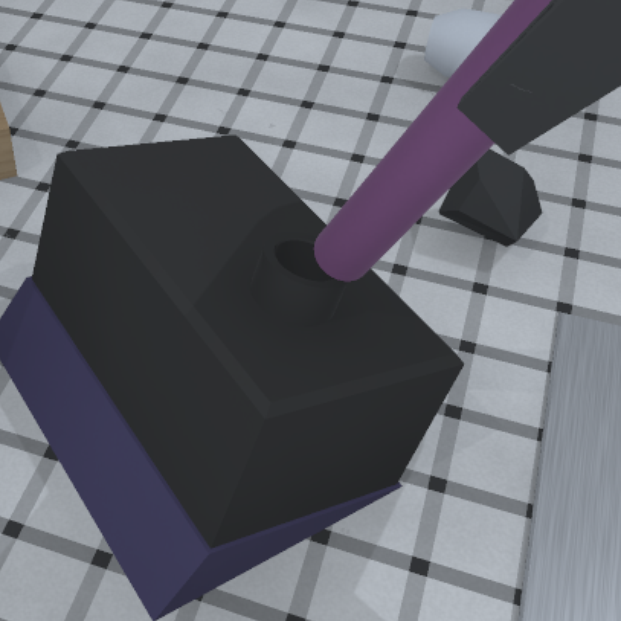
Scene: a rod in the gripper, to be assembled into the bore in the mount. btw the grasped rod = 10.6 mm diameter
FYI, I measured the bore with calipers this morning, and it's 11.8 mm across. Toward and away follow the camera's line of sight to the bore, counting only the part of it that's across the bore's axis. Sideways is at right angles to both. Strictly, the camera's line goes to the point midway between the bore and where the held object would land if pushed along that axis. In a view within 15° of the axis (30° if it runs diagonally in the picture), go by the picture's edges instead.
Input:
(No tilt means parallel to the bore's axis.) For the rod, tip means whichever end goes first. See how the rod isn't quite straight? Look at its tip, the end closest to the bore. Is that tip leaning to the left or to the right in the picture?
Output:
Left
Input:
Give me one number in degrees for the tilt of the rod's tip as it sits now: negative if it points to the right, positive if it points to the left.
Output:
+11°
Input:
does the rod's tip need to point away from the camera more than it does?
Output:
no
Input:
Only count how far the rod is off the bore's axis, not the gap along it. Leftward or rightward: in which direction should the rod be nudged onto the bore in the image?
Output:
Leftward
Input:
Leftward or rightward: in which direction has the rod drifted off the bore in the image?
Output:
Rightward
